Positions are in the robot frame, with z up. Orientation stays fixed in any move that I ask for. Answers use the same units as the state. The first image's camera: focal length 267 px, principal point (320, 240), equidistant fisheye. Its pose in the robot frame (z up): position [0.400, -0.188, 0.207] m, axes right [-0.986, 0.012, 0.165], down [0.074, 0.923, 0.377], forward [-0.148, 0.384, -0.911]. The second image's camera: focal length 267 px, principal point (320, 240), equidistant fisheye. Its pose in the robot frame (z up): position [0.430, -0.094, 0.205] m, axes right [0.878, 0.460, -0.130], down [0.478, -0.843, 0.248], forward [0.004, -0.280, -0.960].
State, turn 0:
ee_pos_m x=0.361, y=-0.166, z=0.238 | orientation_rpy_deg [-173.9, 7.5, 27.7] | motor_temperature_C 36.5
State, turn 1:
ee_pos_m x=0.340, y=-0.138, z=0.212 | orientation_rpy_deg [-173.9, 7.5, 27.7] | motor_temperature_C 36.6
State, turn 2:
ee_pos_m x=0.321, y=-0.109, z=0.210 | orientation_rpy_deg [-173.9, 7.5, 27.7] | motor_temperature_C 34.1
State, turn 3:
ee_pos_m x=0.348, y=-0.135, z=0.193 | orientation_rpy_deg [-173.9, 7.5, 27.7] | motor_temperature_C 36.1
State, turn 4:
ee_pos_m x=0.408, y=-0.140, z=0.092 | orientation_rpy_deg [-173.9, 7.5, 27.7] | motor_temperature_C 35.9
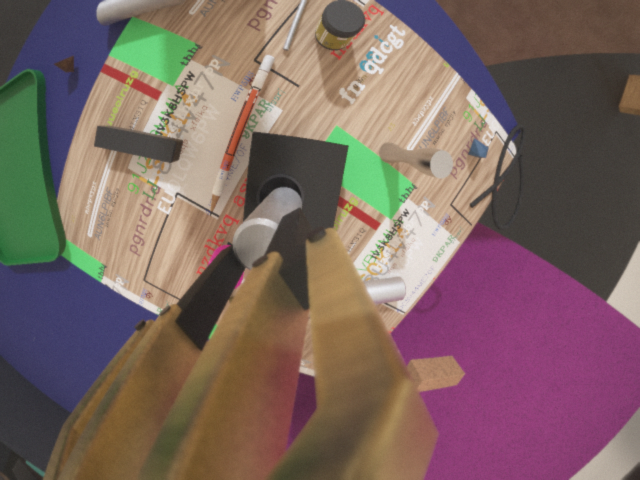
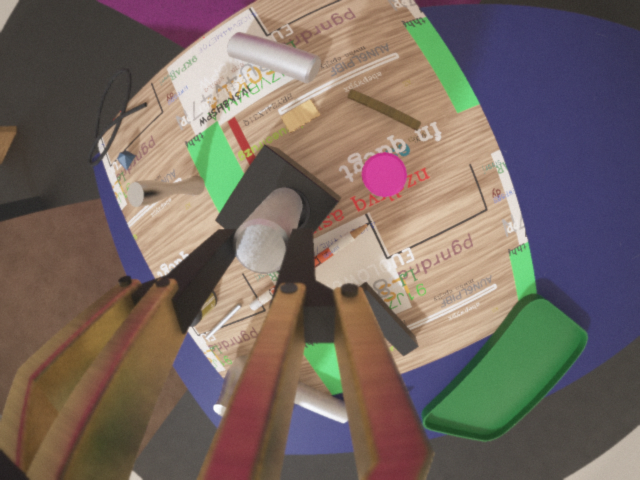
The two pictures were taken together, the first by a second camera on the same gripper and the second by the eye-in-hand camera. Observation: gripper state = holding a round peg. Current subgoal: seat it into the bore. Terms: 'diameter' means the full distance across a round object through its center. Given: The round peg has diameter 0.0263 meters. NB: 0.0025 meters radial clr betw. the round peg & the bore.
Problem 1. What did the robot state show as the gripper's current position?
x=0.408, y=-0.140, z=0.092
